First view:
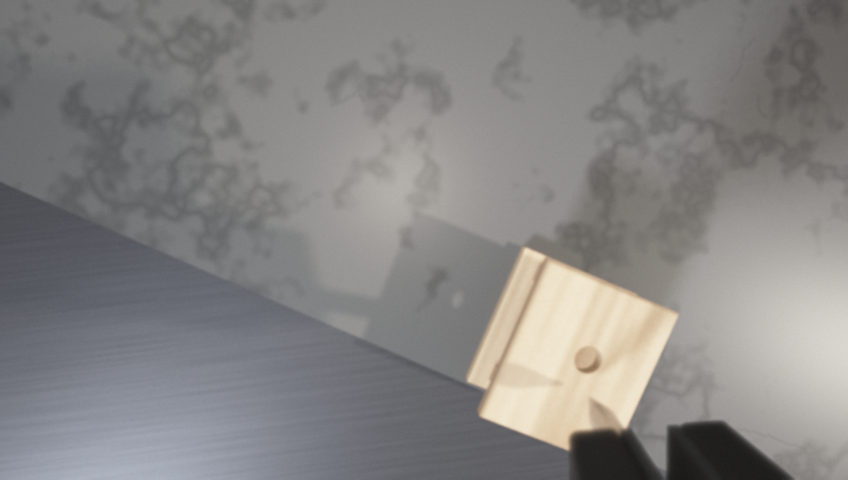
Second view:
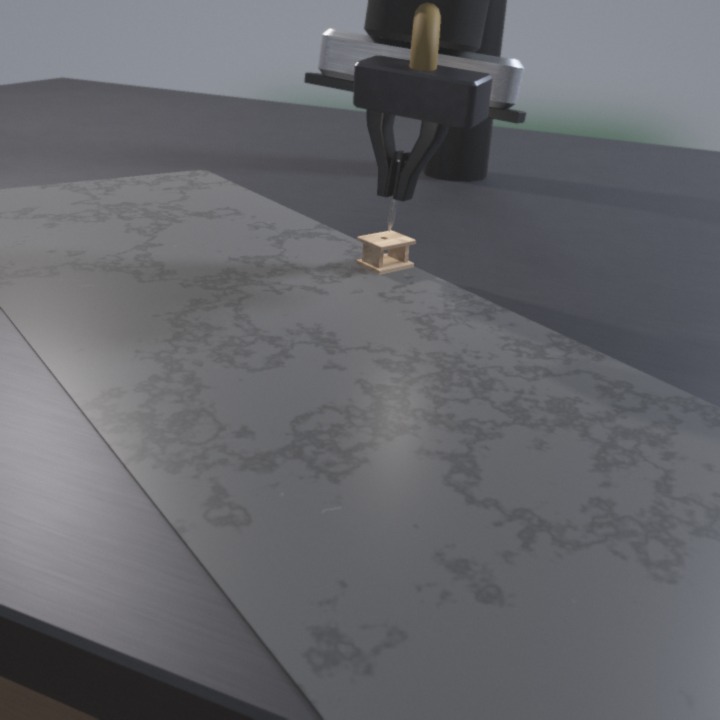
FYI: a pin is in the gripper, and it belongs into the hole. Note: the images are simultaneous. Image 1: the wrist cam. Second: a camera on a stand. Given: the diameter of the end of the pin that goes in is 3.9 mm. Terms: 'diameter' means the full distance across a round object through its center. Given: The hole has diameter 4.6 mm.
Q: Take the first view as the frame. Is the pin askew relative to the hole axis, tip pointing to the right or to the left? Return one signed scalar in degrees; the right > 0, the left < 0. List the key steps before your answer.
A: Tip at (590, 398)
10 mm back along its center line: (612, 436)
If it were straight, that would be at (617, 428)
The difference has a component of 4.5 px to the left
At about 7.2 px/mm, that's 4.5 / 7.2 = 0.6 mm
Its back end leans asin(0.6 / 10) = 3° that way, so its tip points to the right
Answer: +3
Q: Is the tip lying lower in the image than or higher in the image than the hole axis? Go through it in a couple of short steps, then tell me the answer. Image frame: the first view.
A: Tip at (590, 398), hole at (588, 359)
Gap along the axis ≈ 3.1 mm
Pushed straight in, it lands at (583, 390)
Its miss has a component of 30.3 px toward the bottom of the picture
Scale that way ≈ 6.03 px/mm
Offset = 30.3 / 6.03 = 5.0 mm
Answer: Lower
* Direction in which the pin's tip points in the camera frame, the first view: [0.01, -0.21, 0.98]
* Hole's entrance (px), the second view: (384, 238)
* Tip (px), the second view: (389, 231)
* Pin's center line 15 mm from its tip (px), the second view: (393, 207)
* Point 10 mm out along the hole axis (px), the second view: (385, 222)
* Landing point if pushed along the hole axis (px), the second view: (388, 236)
